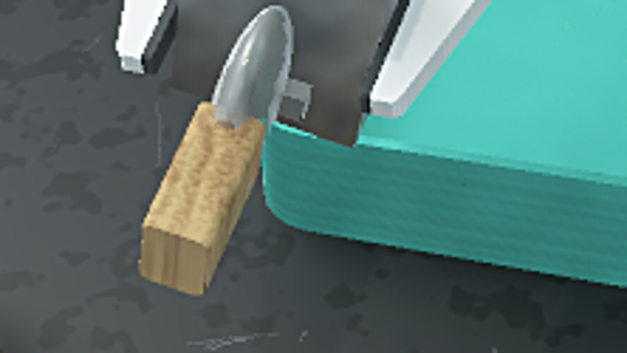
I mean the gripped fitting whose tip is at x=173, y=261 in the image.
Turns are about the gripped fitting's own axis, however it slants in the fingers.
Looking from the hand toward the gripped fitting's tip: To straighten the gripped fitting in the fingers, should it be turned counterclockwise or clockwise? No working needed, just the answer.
Clockwise
